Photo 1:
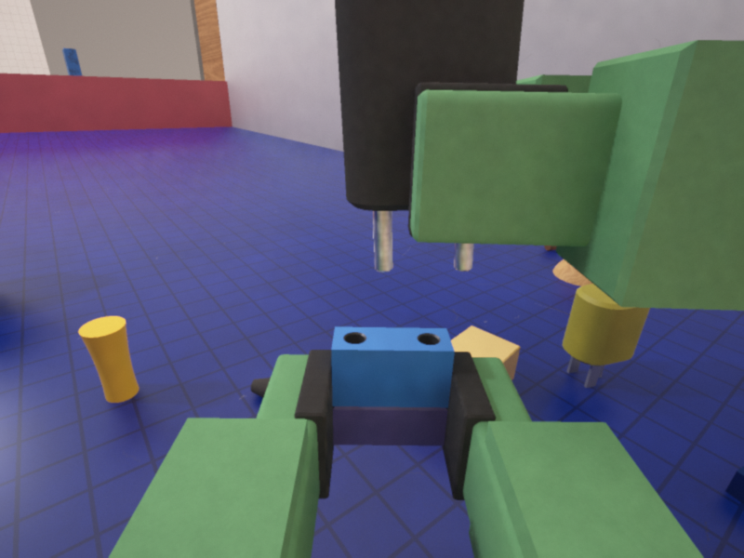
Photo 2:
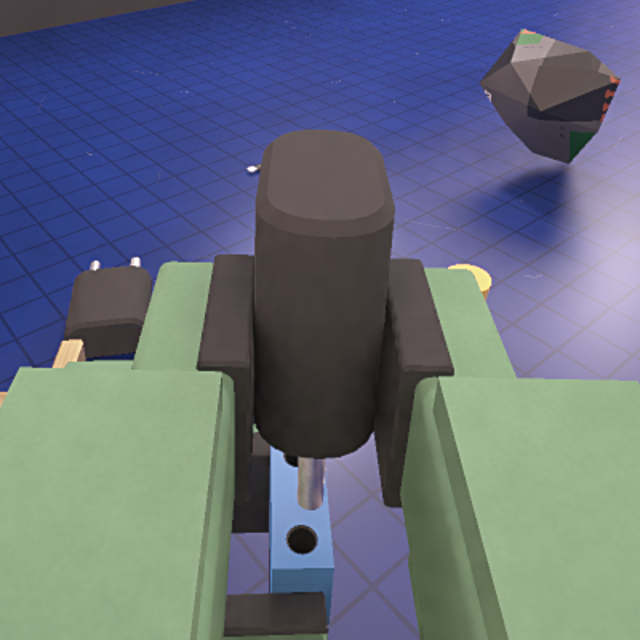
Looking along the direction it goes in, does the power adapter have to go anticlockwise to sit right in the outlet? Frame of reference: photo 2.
Yes

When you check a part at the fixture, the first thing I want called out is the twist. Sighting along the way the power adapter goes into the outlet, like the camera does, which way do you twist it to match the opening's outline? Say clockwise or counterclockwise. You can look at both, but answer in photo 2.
counterclockwise

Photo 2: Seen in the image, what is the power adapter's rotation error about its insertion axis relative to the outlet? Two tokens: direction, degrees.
clockwise 3.6

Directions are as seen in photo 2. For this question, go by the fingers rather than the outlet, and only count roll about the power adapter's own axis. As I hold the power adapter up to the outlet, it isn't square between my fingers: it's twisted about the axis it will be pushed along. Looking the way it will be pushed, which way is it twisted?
Clockwise

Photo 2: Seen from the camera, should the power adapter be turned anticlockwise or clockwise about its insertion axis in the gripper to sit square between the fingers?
Anticlockwise

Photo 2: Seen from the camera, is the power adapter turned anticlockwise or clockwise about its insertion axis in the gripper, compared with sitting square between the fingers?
Clockwise

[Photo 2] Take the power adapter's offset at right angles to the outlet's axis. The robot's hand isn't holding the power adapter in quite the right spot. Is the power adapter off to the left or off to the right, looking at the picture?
It's off to the right.

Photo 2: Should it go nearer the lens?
No

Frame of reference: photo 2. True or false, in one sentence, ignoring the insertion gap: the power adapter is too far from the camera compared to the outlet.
False, it is not too far from the camera.

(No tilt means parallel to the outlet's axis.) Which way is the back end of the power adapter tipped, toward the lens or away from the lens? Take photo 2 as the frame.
Away from the lens

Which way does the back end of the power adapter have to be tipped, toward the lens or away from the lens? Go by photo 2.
Toward the lens

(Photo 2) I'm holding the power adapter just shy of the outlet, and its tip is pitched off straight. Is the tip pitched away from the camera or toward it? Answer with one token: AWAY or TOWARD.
TOWARD
